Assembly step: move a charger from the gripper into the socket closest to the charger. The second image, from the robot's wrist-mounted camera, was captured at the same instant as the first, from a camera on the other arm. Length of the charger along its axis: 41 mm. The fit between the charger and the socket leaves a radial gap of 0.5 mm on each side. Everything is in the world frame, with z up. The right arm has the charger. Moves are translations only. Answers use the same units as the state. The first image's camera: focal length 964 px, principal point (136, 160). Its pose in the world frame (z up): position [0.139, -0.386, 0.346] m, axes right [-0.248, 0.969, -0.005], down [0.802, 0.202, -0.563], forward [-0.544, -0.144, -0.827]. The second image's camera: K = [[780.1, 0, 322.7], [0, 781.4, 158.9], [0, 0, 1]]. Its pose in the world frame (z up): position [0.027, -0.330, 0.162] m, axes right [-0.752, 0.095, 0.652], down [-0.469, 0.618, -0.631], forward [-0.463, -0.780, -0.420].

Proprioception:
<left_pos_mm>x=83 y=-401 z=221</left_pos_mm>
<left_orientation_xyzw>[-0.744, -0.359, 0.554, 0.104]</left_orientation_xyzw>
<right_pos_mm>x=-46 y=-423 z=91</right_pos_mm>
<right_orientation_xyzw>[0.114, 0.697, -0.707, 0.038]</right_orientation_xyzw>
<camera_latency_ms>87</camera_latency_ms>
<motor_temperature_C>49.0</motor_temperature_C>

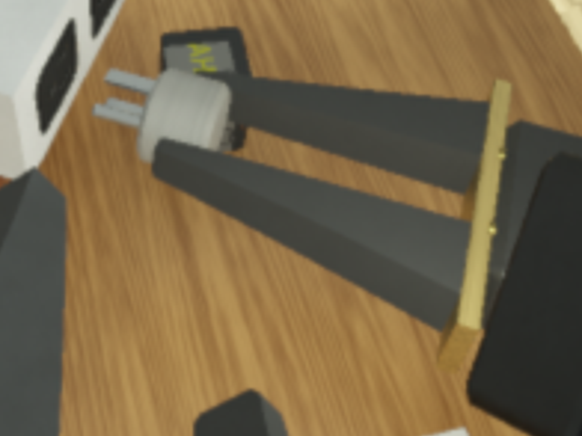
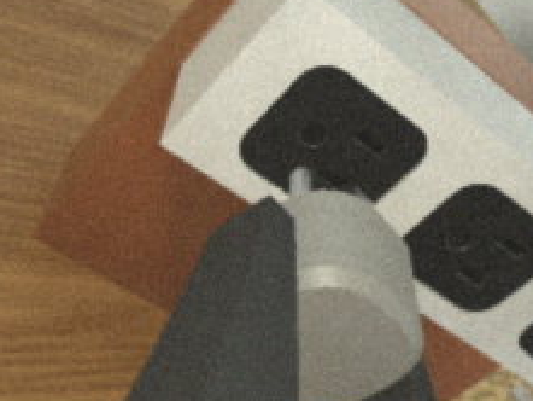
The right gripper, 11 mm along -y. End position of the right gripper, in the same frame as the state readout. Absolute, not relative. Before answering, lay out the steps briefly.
Now at x=-46 y=-423 z=91
Move by x=0 y=-11 z=0
x: -46 + 0 = -46
y: -423 - 11 = -434
z: 91 + 0 = 91
Final answer: x=-46 y=-434 z=91
